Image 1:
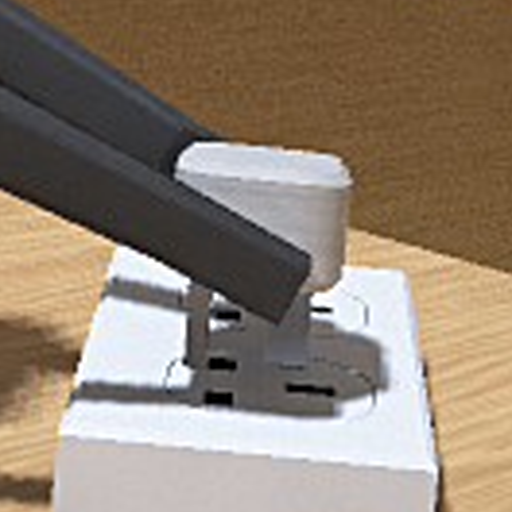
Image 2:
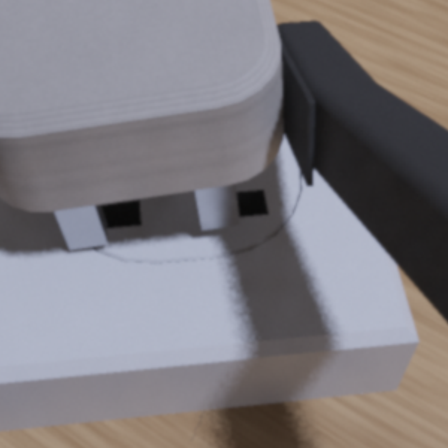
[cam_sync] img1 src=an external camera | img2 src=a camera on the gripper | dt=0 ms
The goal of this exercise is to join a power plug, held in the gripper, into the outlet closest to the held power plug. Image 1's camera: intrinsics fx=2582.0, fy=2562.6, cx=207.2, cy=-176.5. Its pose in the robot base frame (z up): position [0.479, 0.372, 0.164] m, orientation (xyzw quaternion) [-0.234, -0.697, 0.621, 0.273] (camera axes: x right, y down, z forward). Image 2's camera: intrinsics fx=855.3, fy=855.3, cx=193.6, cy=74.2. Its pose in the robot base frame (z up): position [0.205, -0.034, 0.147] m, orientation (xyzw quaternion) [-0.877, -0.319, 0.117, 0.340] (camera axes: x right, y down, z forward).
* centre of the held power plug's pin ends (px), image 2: [150, 182]
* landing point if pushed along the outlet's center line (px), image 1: [244, 375]
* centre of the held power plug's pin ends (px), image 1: [245, 361]
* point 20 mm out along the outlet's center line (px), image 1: [280, 282]
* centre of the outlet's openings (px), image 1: [270, 385]
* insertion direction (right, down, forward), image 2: [-0.01, 0.67, 0.74]
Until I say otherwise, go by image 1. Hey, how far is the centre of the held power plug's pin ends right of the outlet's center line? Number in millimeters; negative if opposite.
-5.2
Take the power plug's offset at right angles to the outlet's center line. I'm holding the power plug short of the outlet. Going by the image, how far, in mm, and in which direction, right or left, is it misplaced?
5.2 mm, left
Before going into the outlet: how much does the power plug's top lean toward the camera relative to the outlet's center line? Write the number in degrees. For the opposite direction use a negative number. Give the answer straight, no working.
-7
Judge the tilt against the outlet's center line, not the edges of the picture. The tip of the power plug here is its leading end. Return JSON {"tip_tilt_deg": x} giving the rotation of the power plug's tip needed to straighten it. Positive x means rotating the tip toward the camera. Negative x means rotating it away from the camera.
{"tip_tilt_deg": -7}
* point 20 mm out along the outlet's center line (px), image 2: [176, 92]
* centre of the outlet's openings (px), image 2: [177, 164]
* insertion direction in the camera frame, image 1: [-0.09, 0.99, 0.08]
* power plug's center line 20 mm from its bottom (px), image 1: [255, 256]
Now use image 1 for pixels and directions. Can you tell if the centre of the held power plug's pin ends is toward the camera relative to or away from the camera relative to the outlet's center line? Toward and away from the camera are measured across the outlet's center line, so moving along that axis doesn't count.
away
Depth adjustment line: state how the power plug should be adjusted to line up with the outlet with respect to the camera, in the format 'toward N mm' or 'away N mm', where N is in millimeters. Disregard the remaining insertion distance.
toward 5.1 mm
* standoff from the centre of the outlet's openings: 2.6 mm
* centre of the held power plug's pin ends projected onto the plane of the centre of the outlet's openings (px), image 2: [150, 190]
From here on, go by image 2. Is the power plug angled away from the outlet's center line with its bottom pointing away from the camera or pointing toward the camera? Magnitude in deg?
0 degrees
